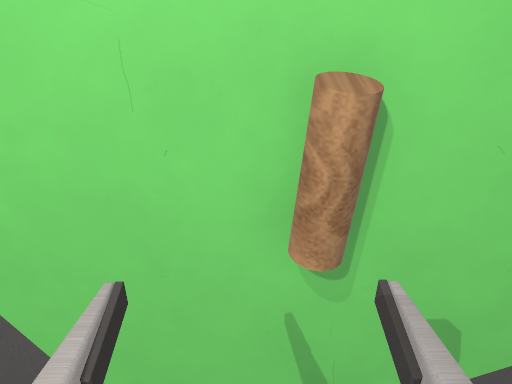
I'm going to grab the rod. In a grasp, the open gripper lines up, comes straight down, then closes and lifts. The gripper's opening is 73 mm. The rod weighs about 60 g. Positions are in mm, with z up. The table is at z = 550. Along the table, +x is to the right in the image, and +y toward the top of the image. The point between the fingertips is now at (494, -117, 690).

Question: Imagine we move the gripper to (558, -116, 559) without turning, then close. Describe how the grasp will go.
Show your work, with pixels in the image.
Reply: Open fingertips: (300, 117) and (435, 117)
Their height above the table: 9 mm
Way in: clear.
The fingers overlap it by 25 mm from their tips.
Width at the pads: 35 mm
Once gripped, the pads press on it about 10° from head-on.
Weight: about 60 g
Center of mass: (330, 176), 33 mm horizontally from the middle of where it's gripped
The pads can hold that.
Answer: It's held firmly, and lifts cleanly.
